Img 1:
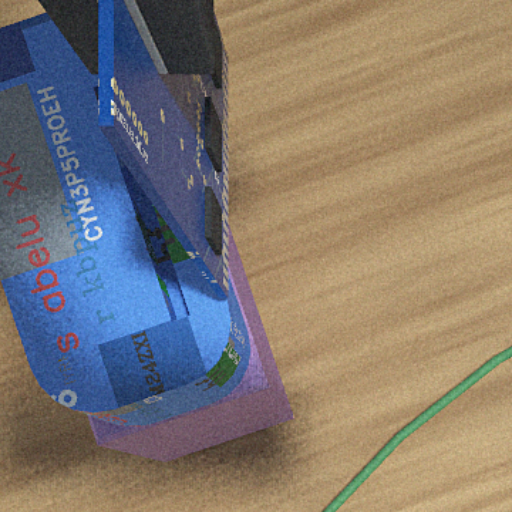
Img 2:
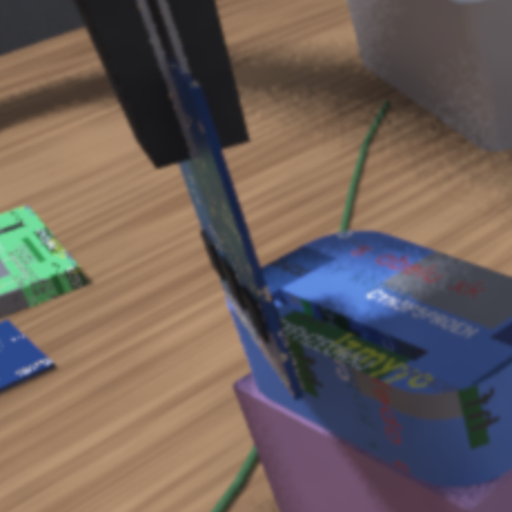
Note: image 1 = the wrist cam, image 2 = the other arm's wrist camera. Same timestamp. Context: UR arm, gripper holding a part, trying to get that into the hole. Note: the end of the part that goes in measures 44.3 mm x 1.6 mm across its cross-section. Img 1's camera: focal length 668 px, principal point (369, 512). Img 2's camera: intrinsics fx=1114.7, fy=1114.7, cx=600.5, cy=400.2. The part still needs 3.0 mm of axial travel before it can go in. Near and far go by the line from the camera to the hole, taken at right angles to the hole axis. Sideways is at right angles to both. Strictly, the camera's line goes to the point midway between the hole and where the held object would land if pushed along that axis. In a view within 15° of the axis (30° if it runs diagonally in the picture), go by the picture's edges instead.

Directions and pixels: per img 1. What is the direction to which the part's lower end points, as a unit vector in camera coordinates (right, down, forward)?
[0.00, 0.00, 1.00]
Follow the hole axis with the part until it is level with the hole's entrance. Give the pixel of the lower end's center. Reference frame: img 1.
(227, 185)
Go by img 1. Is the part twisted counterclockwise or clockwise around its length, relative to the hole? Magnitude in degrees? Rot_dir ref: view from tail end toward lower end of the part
Clockwise, 19°
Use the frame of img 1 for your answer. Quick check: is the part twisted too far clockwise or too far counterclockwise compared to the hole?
clockwise
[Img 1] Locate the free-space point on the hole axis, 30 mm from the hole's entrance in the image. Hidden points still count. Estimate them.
(69, 103)
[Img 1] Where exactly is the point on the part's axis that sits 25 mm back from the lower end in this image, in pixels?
(186, 91)
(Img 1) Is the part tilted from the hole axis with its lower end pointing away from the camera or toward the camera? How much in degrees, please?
0°
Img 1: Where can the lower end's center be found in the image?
(223, 177)
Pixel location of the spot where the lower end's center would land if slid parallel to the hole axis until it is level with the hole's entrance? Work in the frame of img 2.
(267, 359)
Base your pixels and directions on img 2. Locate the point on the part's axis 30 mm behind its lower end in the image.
(211, 197)
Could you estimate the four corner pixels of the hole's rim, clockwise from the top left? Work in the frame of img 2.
(266, 296), (280, 288), (429, 351), (414, 361)
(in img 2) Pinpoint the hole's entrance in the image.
(343, 322)
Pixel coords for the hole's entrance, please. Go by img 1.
(141, 201)
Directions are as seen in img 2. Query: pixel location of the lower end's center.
(263, 345)
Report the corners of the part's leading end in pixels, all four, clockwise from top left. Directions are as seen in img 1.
(219, 58), (228, 58), (228, 296), (219, 296)
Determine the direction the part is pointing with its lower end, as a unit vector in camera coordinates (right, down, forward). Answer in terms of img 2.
[0.12, 0.81, 0.58]
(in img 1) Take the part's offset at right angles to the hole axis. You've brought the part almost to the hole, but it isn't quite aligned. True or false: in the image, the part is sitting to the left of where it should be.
False
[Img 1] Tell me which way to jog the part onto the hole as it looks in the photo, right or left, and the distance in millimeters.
Left, 15 millimeters
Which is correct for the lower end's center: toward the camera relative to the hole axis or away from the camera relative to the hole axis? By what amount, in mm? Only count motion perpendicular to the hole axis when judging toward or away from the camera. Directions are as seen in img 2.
Toward, 6 mm
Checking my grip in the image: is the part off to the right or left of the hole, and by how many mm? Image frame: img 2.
Left, 15 mm
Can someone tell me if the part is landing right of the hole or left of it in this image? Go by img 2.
It's landing left of it.
